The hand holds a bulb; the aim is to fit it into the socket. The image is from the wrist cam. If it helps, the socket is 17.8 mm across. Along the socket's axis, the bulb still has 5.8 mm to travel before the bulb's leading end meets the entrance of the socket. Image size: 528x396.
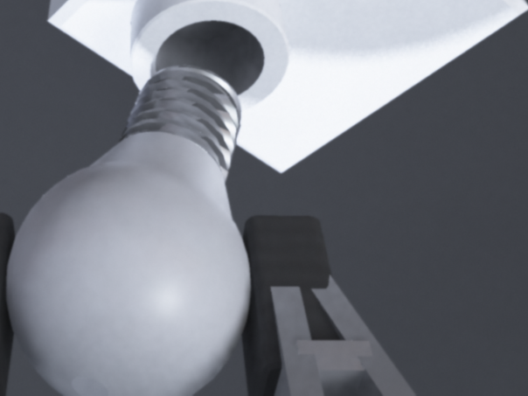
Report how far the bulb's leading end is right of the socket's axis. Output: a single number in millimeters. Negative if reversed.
-3
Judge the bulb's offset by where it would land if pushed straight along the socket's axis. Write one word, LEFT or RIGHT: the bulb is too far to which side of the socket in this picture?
LEFT
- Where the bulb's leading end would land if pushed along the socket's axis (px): (189, 81)
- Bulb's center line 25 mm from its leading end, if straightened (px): (201, 233)
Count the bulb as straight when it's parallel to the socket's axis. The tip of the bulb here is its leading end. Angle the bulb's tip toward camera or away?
toward
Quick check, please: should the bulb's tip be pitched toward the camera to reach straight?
Yes
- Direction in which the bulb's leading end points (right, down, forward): [0.27, -0.57, 0.78]
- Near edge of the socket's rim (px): (206, 20)
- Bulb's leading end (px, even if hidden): (191, 105)
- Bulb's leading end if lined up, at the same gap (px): (212, 87)
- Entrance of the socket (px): (209, 63)
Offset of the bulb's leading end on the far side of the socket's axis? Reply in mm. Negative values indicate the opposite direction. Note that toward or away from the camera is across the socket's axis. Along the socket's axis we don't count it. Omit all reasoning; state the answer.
3
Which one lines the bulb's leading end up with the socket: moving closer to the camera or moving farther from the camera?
Closer
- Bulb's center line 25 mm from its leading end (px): (151, 218)
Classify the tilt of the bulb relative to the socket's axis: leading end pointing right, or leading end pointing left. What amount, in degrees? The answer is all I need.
15.1 deg right
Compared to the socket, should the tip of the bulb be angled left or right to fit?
Left.
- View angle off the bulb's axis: 40.2 deg
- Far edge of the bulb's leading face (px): (194, 142)
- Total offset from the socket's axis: 5 mm
